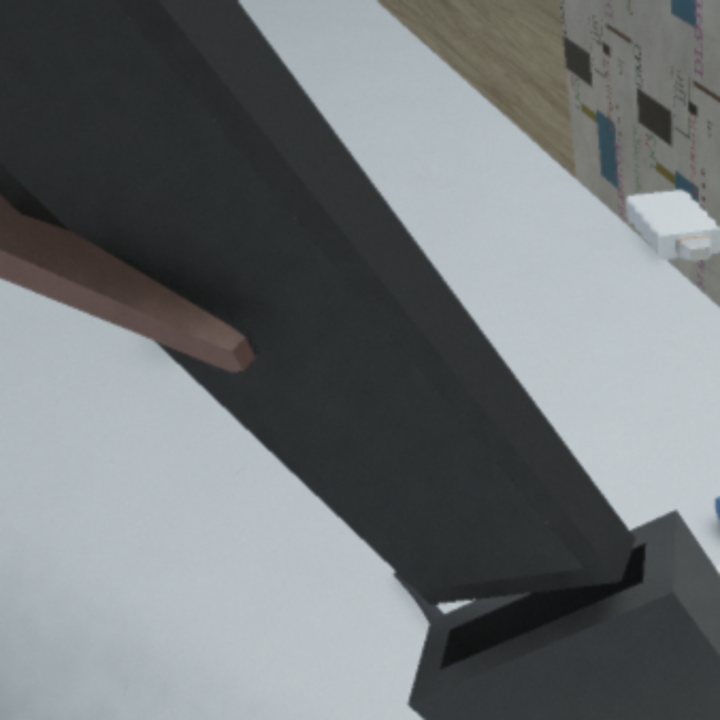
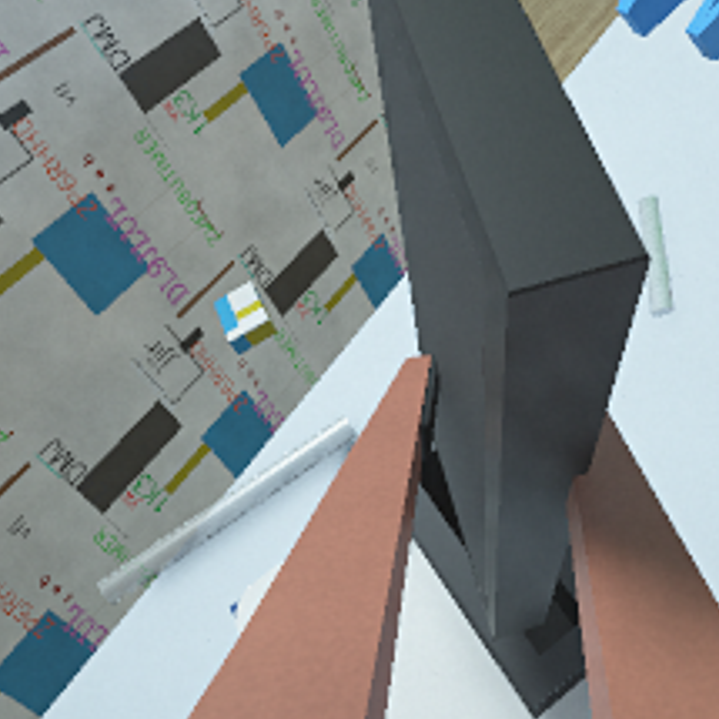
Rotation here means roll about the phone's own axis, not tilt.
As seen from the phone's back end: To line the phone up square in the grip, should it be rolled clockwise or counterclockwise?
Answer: Clockwise

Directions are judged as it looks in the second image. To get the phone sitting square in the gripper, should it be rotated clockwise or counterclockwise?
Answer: Clockwise

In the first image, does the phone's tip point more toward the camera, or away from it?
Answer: Away

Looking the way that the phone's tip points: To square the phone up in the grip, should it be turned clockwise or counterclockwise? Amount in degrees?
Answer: 18° clockwise
